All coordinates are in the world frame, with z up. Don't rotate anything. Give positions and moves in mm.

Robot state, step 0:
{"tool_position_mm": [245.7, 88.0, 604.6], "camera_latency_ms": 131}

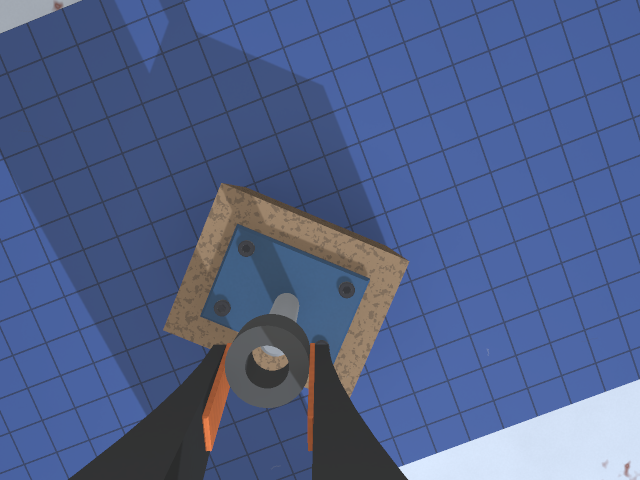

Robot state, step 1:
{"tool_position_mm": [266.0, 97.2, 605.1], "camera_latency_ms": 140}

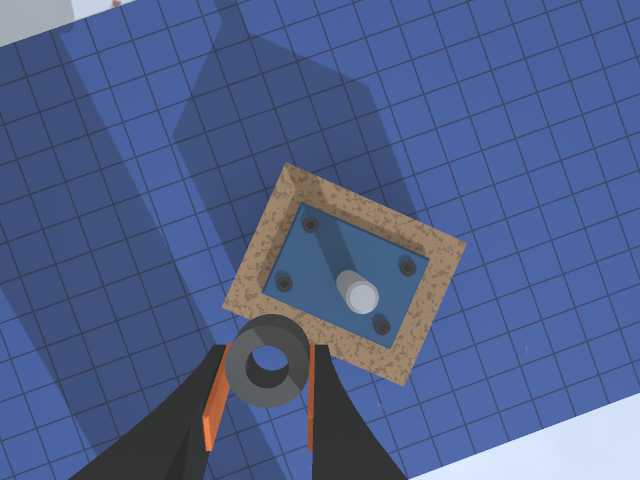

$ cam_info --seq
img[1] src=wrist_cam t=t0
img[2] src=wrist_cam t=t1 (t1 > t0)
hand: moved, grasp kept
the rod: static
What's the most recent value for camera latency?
140 ms

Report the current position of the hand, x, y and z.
[266.0, 97.2, 605.1]

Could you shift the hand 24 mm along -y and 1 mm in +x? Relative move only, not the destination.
[1.0, -24.0, 0.0]

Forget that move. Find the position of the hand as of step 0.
[245.7, 88.0, 604.6]
